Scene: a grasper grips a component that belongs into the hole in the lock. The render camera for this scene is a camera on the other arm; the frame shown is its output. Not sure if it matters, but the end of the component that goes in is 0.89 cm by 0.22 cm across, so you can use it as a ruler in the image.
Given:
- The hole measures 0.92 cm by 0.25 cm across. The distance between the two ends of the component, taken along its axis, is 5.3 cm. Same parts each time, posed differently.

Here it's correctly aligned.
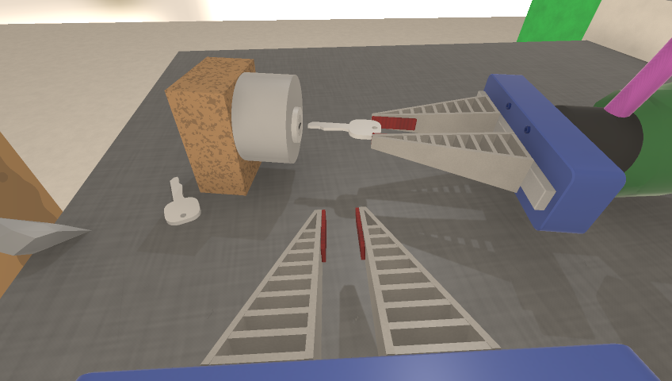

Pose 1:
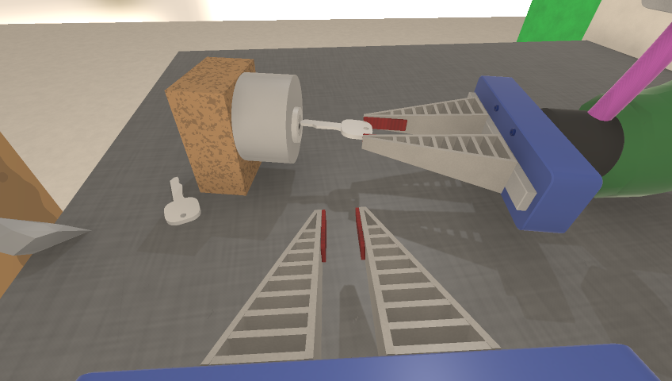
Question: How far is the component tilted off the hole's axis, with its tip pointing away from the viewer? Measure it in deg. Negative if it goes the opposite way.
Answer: -6

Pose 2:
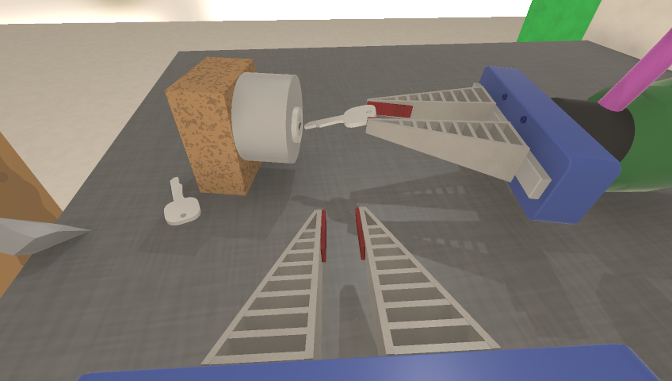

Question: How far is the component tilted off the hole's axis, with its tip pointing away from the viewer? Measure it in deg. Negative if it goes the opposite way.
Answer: +8

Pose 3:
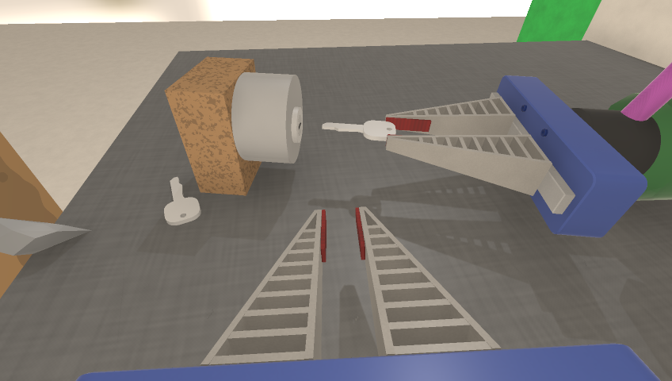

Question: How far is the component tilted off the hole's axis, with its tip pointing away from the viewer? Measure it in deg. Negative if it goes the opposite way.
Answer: 0

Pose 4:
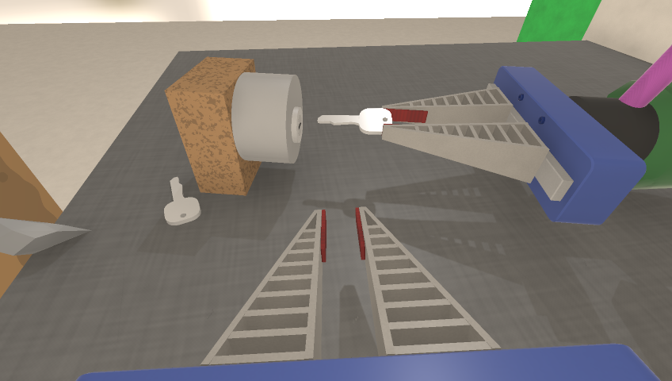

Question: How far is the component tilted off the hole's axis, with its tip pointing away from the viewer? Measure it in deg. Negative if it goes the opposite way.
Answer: +2

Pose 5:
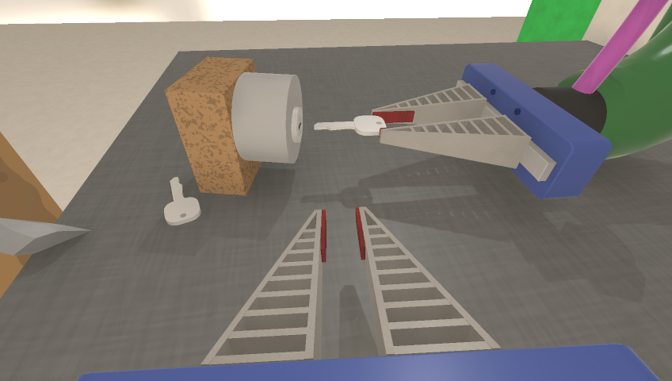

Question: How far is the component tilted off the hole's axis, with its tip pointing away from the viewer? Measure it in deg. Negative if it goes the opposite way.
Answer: -10

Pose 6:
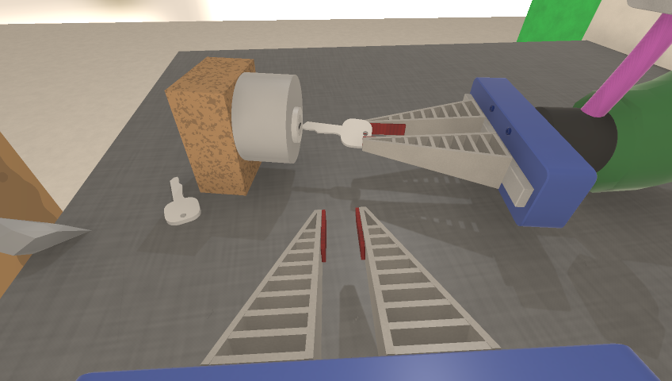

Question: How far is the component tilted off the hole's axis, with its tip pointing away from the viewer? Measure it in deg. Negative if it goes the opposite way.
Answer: +1

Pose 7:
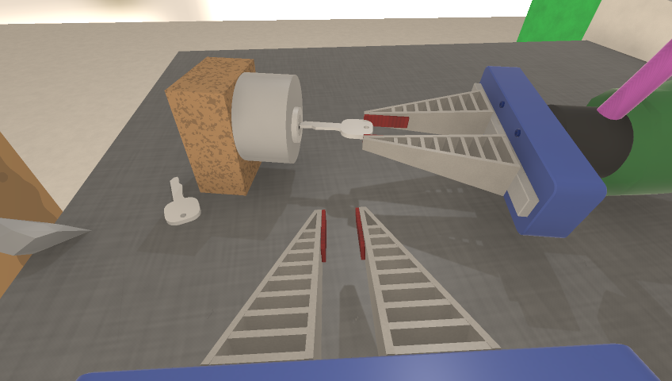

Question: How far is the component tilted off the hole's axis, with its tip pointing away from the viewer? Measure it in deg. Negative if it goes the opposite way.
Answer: 0
